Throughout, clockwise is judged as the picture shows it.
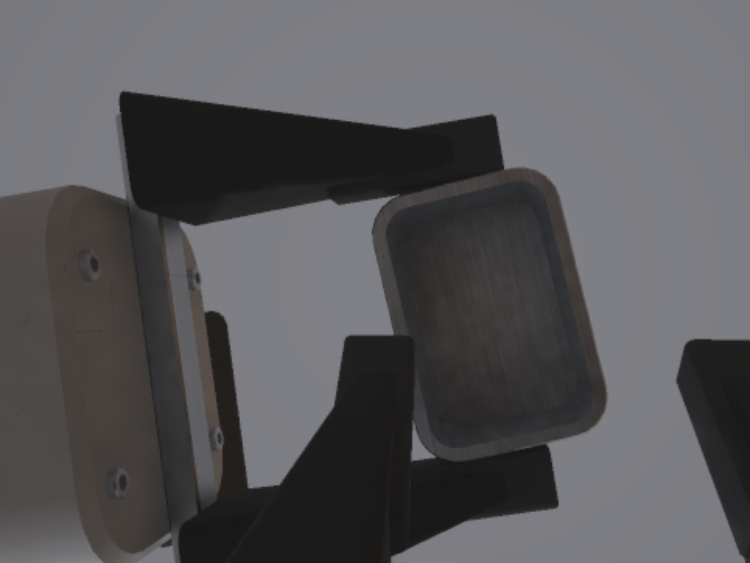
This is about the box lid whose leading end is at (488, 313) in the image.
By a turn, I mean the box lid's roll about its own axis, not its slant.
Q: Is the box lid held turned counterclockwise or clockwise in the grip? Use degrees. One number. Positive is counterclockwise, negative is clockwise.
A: 4.3
